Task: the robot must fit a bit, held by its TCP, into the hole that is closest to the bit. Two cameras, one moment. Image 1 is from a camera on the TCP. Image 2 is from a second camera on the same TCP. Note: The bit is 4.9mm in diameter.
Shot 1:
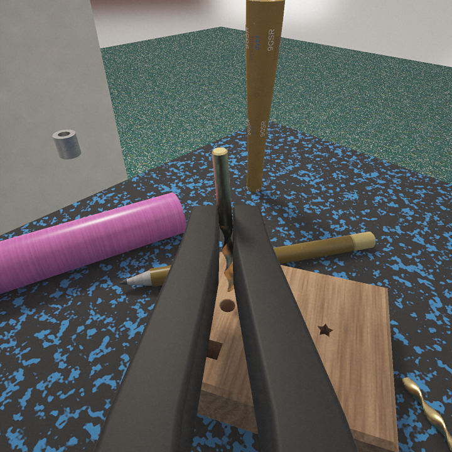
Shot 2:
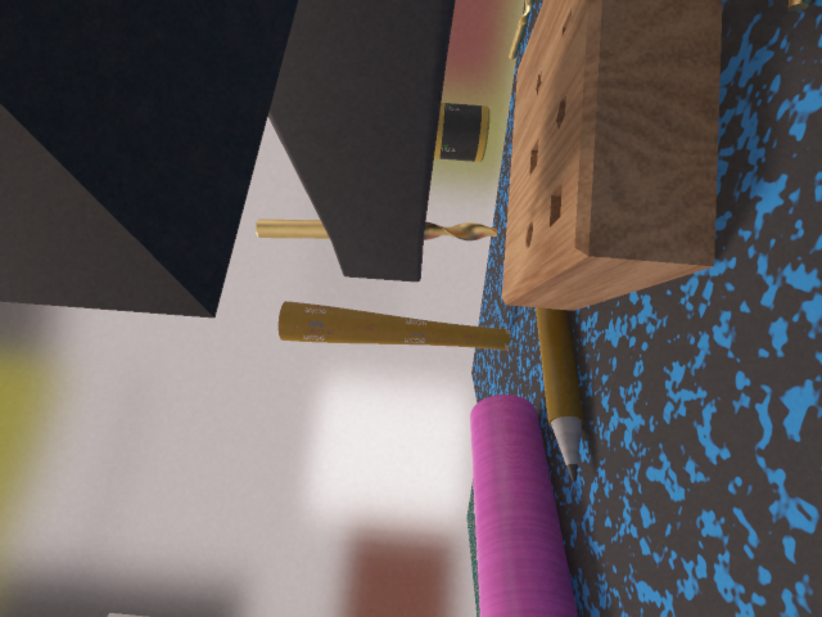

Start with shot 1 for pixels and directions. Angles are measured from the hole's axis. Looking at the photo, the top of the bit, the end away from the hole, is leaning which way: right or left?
left
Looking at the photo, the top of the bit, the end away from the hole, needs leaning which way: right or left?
right
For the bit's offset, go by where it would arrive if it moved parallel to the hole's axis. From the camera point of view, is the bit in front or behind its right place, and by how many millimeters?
Behind, 3 mm
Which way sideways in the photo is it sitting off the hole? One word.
right
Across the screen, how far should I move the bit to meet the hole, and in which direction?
2 mm to the left
